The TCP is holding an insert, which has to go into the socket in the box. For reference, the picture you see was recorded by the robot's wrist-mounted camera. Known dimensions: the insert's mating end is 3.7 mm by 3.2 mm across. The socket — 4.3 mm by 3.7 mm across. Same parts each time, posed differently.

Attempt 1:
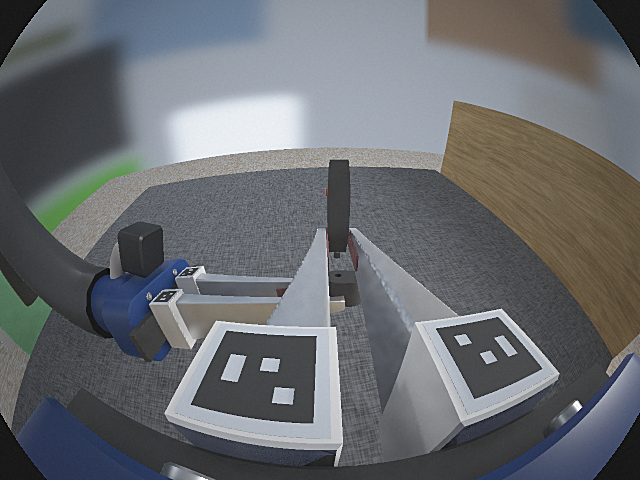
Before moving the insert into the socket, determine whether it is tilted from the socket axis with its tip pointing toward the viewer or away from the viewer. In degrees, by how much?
1 degree away
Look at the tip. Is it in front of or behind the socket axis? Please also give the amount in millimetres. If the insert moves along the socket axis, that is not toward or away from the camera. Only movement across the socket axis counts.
0.5 mm in front
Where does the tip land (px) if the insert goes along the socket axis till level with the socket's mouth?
(336, 275)

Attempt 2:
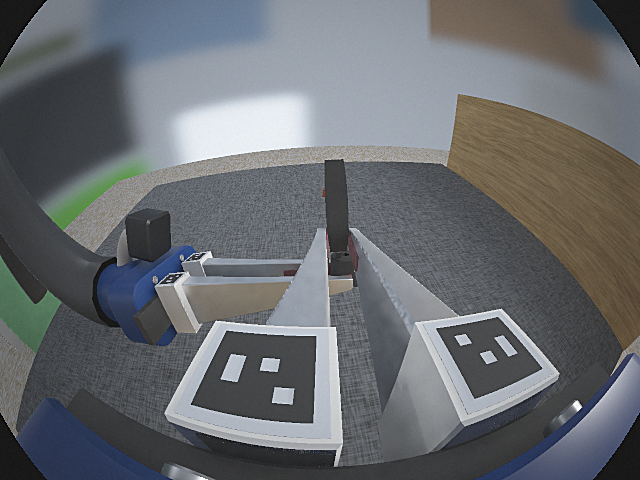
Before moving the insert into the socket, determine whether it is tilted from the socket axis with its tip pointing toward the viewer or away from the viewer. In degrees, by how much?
1 degree away
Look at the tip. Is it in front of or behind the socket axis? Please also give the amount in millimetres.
4.1 mm in front
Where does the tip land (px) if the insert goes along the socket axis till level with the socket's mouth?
(338, 257)

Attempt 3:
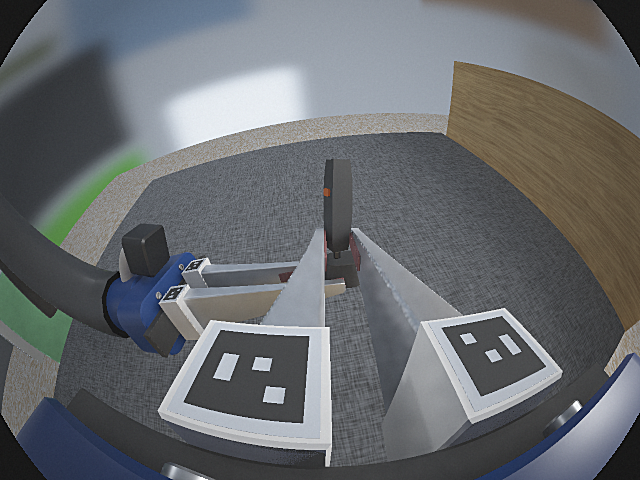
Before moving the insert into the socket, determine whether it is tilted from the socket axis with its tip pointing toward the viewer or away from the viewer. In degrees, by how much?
8 degrees toward
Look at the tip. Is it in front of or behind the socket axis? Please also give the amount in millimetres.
3.5 mm in front
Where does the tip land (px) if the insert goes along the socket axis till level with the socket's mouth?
(337, 260)

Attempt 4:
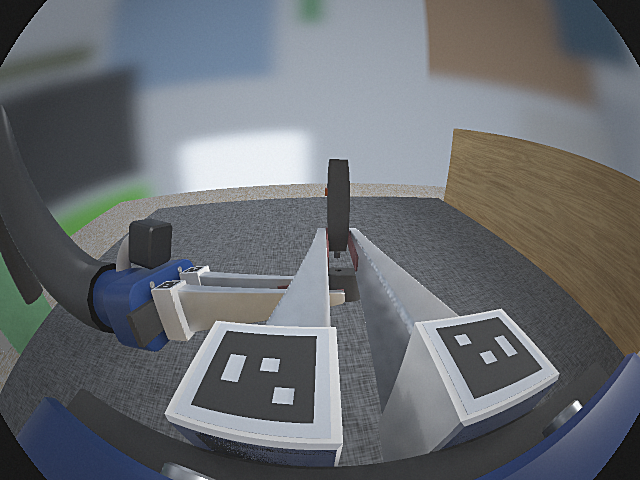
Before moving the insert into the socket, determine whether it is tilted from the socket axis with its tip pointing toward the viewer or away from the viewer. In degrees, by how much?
9 degrees away
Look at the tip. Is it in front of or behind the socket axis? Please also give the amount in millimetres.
6.0 mm in front
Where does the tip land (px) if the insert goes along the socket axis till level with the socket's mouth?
(336, 273)

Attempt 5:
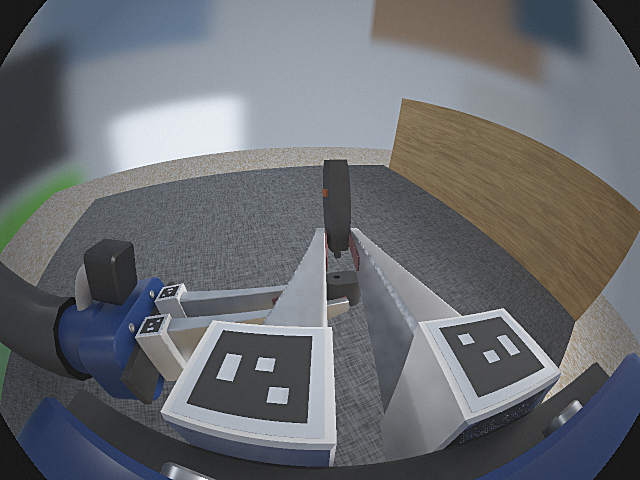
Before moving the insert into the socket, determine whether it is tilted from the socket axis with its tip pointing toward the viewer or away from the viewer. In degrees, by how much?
1 degree away
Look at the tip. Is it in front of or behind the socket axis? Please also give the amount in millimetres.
0.1 mm behind
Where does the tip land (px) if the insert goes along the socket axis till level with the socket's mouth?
(337, 276)

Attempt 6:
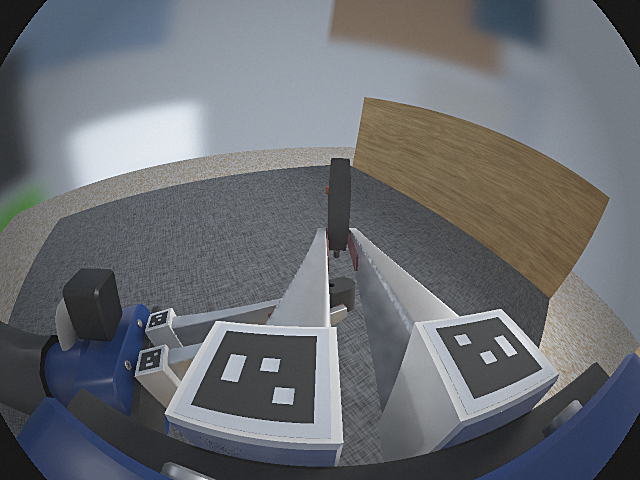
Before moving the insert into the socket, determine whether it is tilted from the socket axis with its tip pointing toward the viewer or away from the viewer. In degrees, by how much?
4 degrees toward
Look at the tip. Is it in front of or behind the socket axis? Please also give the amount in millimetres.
0.5 mm behind
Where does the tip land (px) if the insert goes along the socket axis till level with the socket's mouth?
(336, 284)

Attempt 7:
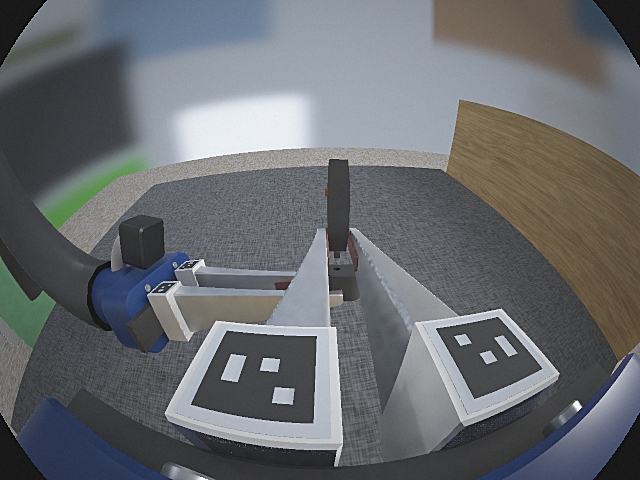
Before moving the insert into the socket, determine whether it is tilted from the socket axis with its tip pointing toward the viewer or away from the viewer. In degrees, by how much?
0 degrees
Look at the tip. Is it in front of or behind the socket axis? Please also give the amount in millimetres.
0.0 mm
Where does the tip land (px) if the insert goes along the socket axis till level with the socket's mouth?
(336, 269)

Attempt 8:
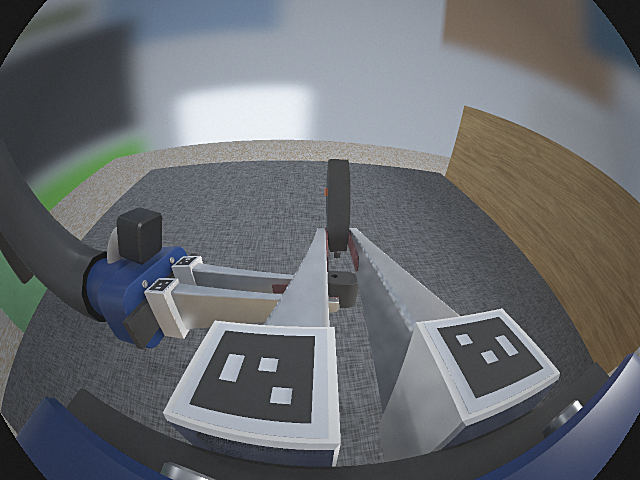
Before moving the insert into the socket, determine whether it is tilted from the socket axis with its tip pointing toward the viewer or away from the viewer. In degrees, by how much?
1 degree toward
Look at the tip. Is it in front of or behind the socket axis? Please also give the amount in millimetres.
0.0 mm
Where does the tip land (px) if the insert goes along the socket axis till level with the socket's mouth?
(334, 276)
